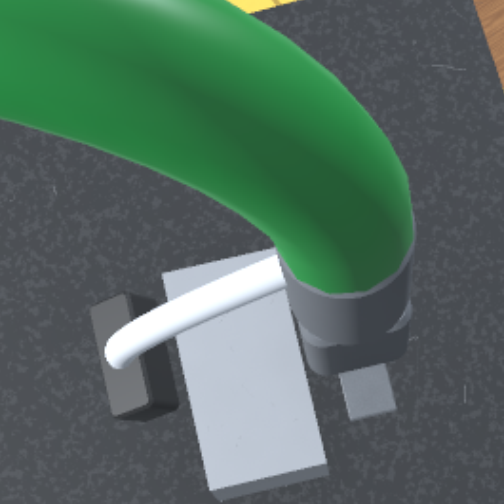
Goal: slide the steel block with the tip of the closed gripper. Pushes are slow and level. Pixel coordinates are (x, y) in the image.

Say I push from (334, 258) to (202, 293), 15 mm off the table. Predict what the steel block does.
It slides, and turns counterclockwise by about 35° (seen from above).
